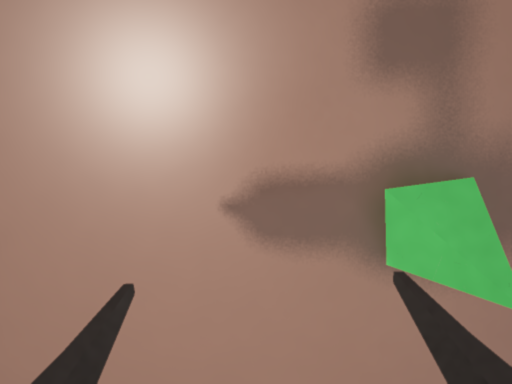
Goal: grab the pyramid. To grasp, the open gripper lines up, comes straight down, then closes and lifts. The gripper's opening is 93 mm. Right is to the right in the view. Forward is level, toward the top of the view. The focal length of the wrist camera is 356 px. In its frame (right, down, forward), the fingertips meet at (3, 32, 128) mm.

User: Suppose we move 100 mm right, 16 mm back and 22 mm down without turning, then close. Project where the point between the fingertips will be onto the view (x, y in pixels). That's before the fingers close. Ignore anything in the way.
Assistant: (491, 284)

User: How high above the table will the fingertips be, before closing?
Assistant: 65 mm

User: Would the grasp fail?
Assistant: No.
